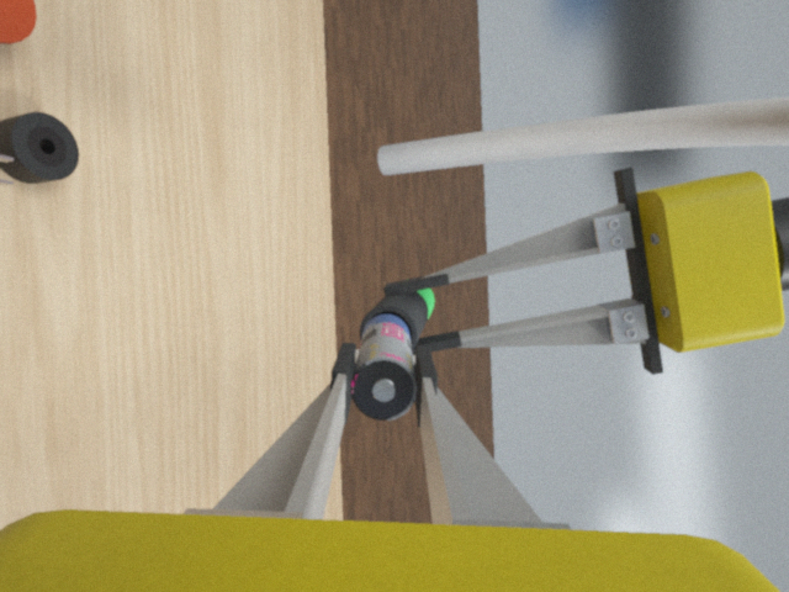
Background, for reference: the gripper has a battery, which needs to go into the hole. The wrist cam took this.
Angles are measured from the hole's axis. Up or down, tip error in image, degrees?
Down 2°
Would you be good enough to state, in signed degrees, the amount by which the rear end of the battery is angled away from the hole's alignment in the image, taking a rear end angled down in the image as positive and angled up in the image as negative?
-2°
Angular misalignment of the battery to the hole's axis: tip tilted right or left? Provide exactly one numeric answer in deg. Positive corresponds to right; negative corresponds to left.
-11
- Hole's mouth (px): (387, 334)
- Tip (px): (386, 336)
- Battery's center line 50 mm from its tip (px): (384, 370)
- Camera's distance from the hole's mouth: 23.4 cm
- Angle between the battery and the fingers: 0°
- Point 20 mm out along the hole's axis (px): (378, 347)
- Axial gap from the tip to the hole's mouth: 4.7 mm
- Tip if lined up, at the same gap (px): (385, 337)
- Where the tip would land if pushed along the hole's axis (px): (388, 334)
